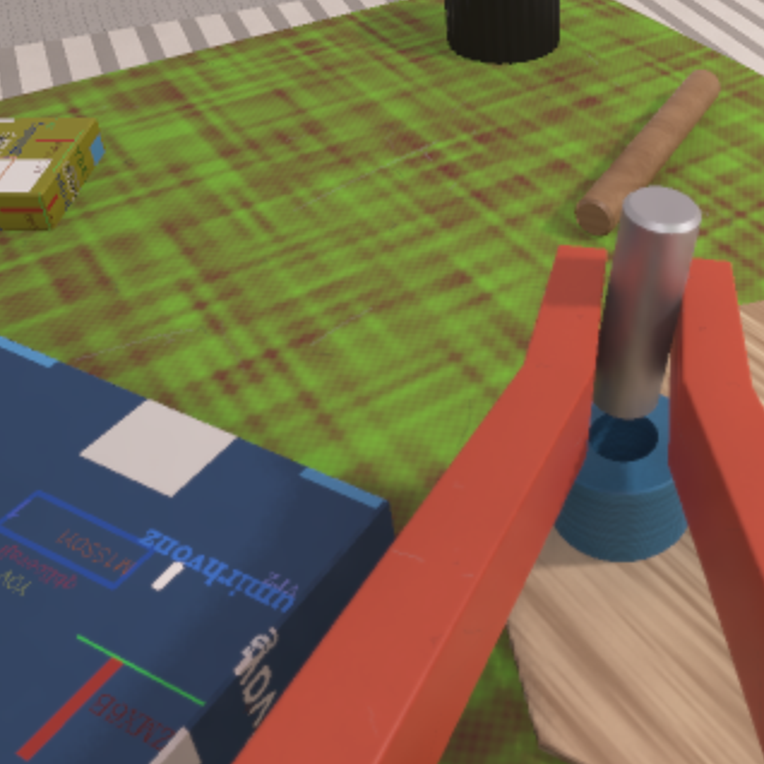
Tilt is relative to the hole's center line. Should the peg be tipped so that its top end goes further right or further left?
left

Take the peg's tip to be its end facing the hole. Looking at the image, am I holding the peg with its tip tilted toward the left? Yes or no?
Yes
